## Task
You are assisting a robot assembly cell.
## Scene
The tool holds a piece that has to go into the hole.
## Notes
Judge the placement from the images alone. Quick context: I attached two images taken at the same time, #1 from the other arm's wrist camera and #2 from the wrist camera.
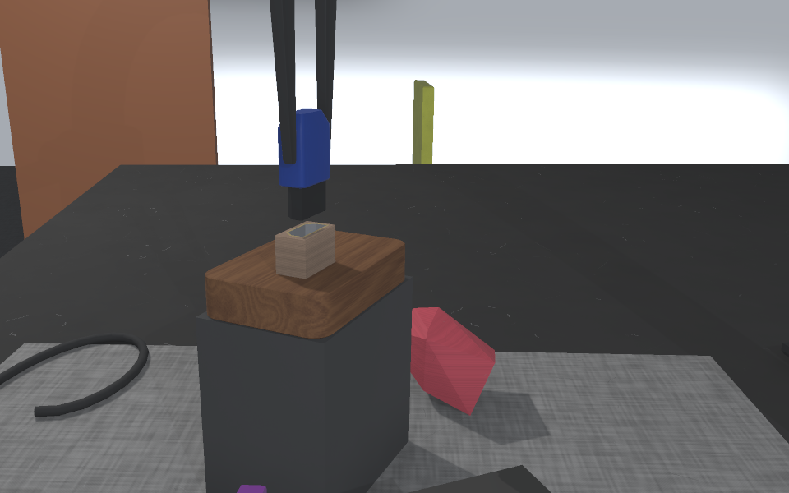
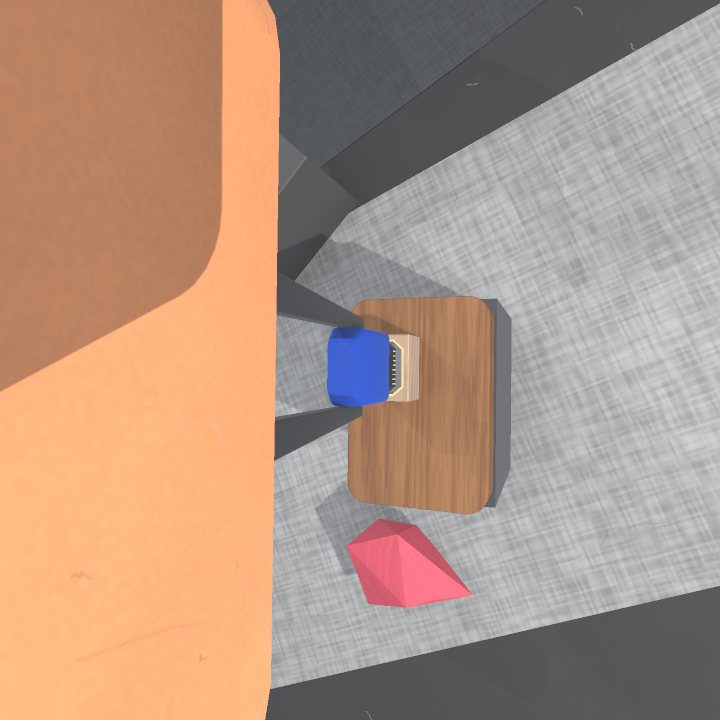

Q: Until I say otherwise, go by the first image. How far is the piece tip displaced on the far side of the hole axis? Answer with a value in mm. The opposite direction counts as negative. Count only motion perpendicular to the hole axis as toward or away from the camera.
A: -0.2
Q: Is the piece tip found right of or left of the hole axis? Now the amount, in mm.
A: 0.0 mm
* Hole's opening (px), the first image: [305, 229]
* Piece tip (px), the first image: [305, 214]
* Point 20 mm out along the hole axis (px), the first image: [305, 184]
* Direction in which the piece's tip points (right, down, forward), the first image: [-0.01, 0.96, 0.29]
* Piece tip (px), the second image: [384, 367]
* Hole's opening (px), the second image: [390, 367]
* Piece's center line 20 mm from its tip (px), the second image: [367, 367]
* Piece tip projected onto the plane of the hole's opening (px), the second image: [390, 367]
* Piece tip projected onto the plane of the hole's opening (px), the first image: [306, 229]
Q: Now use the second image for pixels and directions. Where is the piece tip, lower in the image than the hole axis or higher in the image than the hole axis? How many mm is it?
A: 0.1 mm higher
